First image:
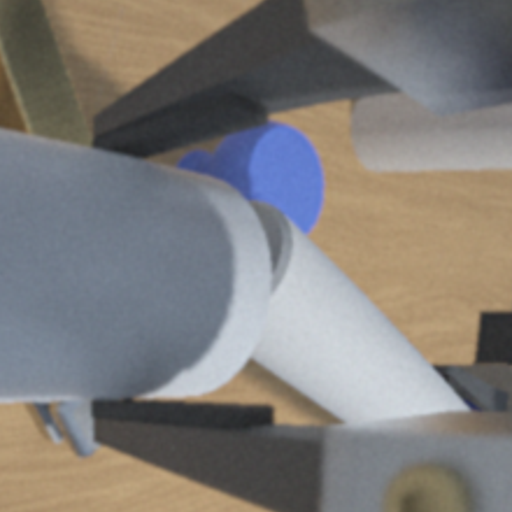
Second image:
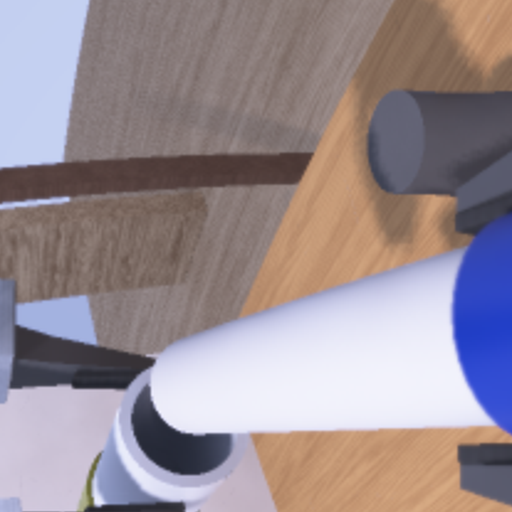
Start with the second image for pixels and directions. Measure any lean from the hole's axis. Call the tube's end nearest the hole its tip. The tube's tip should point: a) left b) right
b

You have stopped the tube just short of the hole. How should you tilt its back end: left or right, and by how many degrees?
Left, 10°

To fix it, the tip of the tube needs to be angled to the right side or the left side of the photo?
It needs to be angled to the right side.

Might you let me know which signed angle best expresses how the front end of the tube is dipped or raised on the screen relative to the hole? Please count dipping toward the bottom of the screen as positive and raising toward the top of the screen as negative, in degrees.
-18°

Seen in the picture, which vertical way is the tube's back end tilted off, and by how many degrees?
Down, 18°

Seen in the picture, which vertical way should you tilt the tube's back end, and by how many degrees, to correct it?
Up, 18°

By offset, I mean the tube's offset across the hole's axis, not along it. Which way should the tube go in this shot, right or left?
It should go right.

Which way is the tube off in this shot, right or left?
It's off to the left.

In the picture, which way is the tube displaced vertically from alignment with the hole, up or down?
Up
